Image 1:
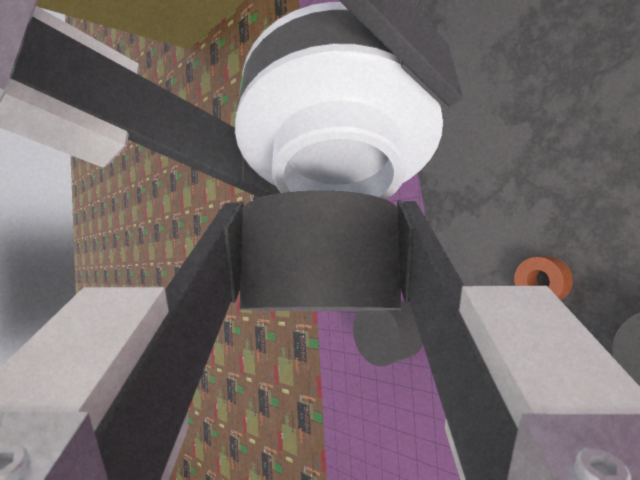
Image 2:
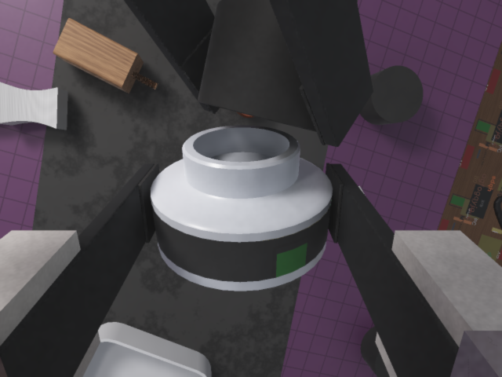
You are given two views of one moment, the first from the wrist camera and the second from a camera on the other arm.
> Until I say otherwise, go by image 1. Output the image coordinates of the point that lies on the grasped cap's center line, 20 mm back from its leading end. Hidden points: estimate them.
(320, 274)
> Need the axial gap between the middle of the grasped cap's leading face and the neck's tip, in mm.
8.7
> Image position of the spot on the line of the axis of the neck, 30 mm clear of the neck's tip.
(340, 260)
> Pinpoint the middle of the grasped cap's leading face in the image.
(320, 212)
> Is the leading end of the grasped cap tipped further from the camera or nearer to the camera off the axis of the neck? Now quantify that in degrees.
20° nearer
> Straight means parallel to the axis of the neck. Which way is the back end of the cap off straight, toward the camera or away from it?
Away from the camera, by 20°.
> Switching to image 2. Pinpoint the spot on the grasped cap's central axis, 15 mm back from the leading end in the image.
(277, 75)
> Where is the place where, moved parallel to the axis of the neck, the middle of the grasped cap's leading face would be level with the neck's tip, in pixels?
(266, 141)
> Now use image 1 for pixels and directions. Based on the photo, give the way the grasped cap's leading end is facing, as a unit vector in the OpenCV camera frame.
[0.00, -0.98, 0.18]
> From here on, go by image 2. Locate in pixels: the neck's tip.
(241, 142)
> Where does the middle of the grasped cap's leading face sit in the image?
(266, 118)
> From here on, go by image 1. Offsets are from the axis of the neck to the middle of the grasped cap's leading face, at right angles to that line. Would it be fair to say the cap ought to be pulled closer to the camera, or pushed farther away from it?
pulled
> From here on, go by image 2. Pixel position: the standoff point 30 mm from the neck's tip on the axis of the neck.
(240, 54)
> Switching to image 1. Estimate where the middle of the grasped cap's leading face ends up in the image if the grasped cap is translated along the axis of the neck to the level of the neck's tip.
(320, 190)
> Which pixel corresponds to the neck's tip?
(338, 177)
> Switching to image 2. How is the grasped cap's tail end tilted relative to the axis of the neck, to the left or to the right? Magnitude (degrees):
14° right
